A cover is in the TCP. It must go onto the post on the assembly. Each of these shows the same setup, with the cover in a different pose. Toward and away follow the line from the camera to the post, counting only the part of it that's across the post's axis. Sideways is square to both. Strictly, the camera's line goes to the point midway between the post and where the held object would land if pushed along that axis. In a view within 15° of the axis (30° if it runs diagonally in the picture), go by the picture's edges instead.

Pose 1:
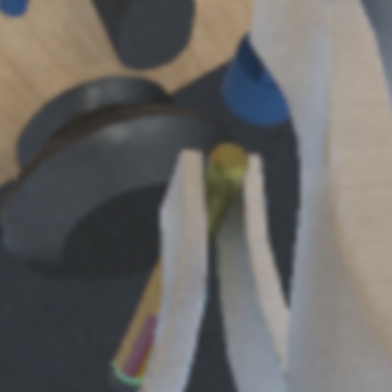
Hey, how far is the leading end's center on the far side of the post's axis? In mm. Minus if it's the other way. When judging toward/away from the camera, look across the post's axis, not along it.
0
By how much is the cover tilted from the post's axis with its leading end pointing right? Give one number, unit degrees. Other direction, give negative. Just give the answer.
0
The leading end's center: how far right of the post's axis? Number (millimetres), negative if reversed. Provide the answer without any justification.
0
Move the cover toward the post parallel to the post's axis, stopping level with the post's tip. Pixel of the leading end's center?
[231, 157]

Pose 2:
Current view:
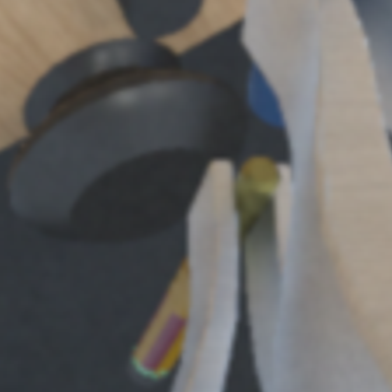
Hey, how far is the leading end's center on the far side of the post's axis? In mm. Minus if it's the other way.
3
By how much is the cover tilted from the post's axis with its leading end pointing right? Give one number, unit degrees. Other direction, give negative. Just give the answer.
10
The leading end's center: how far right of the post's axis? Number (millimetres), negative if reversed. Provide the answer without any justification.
-2
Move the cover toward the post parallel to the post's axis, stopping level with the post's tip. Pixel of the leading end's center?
[258, 148]

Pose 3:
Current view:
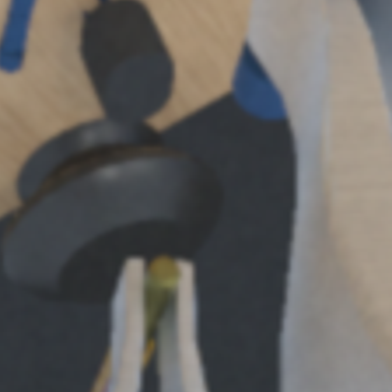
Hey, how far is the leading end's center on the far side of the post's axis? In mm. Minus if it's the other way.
0
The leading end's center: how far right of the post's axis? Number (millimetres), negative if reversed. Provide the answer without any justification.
4
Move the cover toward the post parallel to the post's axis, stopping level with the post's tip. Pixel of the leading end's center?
[183, 279]

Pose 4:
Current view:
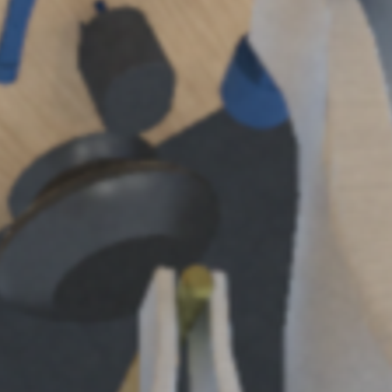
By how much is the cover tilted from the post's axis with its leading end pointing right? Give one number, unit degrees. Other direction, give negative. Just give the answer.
-1
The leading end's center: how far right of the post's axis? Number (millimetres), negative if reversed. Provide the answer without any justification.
-4
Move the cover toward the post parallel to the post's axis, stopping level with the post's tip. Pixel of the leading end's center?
[178, 269]

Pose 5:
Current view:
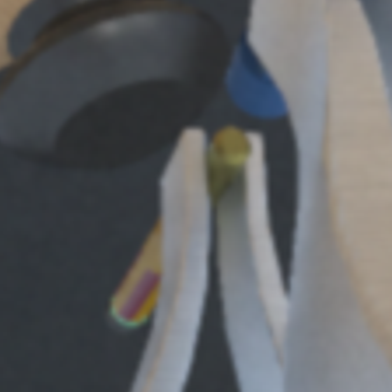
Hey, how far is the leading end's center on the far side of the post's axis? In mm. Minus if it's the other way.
2
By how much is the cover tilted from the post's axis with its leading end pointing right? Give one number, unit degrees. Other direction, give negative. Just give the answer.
4
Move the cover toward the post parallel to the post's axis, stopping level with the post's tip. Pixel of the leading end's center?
[235, 132]

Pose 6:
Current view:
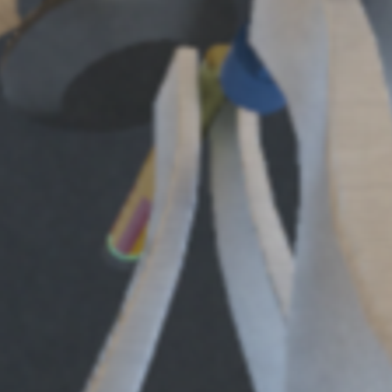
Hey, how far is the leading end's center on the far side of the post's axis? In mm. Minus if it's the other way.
-8
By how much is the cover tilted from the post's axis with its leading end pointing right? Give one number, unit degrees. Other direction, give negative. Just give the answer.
1
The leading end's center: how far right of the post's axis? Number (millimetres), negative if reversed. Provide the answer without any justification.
6
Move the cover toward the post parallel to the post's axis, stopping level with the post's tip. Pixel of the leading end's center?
[235, 115]

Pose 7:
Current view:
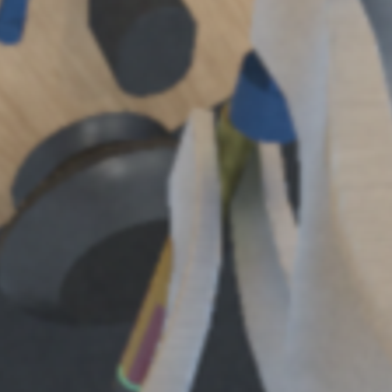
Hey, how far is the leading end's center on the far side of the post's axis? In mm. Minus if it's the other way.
-2
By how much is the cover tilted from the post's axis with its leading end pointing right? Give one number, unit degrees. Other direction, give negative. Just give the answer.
4
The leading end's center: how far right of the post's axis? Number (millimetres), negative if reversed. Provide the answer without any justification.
3
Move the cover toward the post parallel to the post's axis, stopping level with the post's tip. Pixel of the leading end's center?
[263, 126]

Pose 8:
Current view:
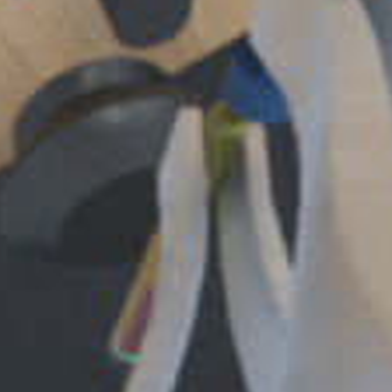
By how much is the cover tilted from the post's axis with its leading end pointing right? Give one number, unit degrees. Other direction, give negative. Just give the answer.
0
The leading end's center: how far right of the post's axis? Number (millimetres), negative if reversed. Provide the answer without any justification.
3
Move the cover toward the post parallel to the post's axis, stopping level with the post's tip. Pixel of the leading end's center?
[250, 115]
